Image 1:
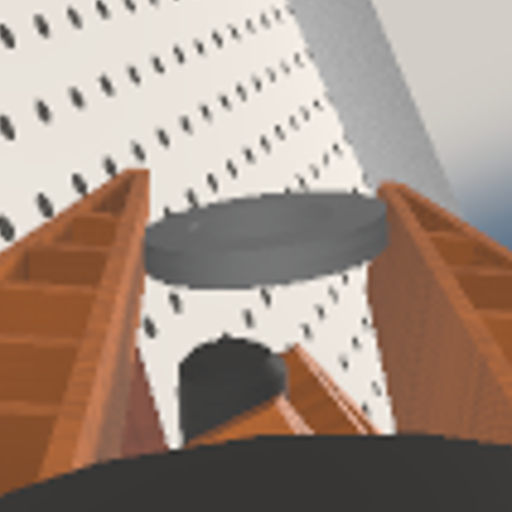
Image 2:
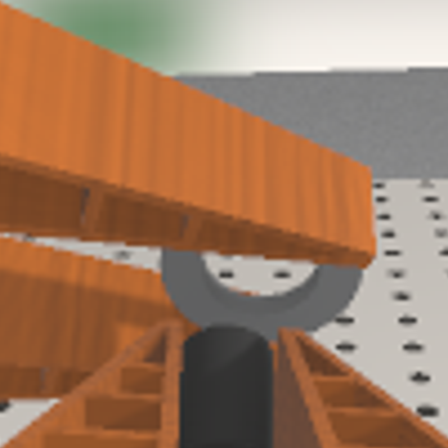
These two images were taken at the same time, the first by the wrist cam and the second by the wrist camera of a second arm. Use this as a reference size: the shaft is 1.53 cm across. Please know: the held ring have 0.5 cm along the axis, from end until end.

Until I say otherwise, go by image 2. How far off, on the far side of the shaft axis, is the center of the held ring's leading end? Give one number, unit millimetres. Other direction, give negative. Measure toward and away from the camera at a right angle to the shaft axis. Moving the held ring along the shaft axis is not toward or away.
-4
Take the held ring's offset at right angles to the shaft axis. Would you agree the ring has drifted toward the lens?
Yes
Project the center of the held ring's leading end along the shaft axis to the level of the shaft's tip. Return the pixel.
(259, 331)
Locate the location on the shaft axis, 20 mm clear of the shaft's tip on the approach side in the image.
(229, 256)
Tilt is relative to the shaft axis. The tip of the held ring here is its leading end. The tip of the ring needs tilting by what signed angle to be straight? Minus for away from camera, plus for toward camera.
-6.5°
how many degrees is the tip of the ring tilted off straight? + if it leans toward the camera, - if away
+6.5°
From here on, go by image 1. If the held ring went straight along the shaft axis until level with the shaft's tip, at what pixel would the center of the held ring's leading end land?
(266, 341)
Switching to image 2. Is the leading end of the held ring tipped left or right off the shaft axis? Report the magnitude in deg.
1.7 degrees left
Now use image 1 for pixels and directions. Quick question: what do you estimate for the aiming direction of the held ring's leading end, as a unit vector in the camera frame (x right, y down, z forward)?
[0.14, 0.94, 0.32]
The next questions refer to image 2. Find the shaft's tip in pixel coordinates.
(226, 346)
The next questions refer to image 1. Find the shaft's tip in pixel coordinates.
(231, 353)
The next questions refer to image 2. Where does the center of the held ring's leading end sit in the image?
(260, 271)
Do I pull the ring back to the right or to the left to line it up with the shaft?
left
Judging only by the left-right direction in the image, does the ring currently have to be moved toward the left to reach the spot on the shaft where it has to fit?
Yes
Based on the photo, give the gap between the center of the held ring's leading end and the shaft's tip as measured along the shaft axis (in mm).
13
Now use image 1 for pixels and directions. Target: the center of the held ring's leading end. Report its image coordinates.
(265, 254)
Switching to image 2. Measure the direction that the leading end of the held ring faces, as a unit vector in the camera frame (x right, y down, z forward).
[-0.11, 0.79, -0.61]
